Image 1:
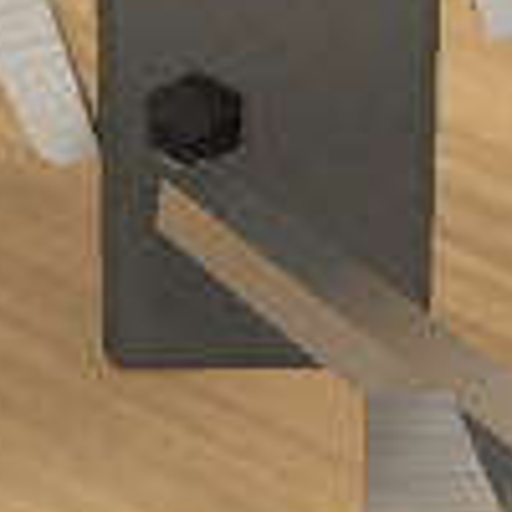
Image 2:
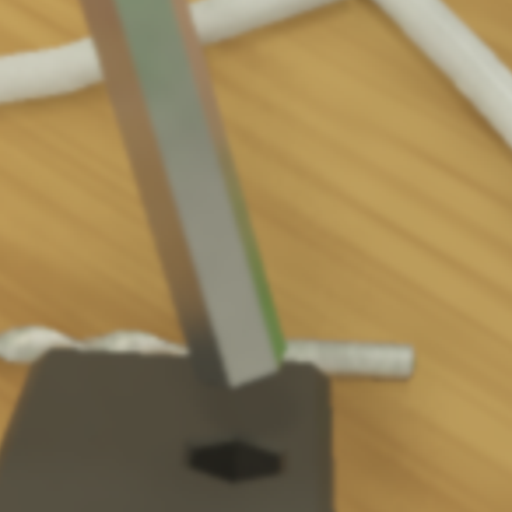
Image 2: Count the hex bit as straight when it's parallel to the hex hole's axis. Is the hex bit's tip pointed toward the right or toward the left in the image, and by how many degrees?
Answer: Toward the right, 18°

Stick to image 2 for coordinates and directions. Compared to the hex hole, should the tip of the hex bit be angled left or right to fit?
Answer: Left.

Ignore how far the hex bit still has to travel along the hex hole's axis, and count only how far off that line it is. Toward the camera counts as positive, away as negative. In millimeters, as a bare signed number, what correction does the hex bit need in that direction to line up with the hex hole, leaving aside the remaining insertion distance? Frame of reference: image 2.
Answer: 4.6

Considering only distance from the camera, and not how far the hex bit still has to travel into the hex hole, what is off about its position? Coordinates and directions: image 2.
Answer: It is too far from the camera

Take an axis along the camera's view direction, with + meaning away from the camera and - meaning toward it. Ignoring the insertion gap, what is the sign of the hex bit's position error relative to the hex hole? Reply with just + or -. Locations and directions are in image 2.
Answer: +

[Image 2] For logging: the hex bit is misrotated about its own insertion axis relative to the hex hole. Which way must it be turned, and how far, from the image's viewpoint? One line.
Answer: counterclockwise 11 degrees
